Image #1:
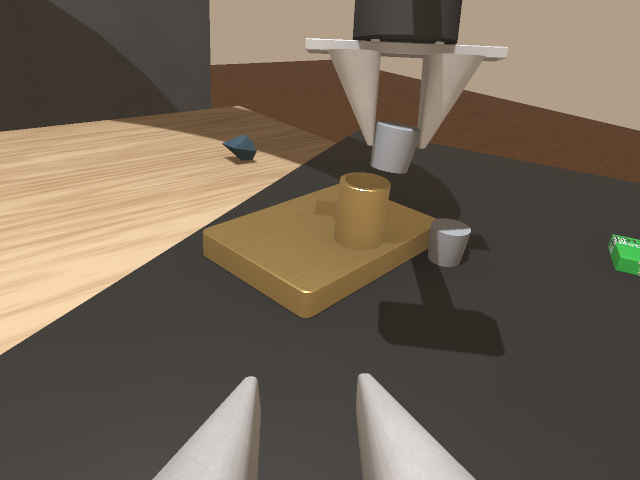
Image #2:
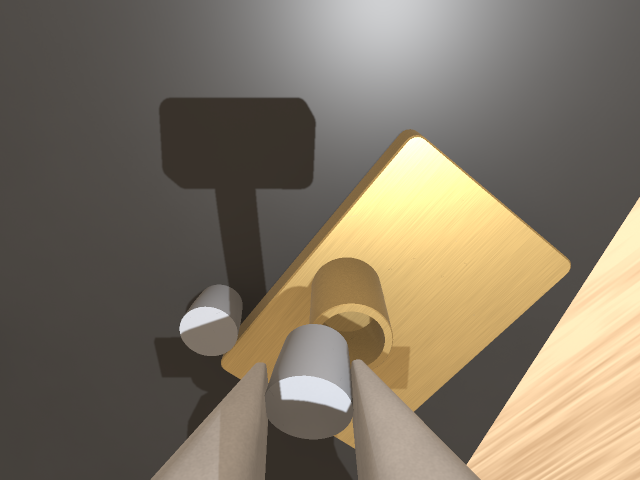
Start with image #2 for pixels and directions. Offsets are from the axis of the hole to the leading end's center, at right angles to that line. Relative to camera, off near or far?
Near
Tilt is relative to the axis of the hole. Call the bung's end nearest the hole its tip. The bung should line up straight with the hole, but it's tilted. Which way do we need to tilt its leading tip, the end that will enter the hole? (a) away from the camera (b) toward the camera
a
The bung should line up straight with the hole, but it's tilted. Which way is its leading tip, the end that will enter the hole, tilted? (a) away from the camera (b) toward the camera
b
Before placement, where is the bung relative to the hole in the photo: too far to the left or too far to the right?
It's too far to the left.
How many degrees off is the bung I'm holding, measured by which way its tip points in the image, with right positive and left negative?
5°
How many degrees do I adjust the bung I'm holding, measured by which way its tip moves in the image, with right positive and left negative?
-5°
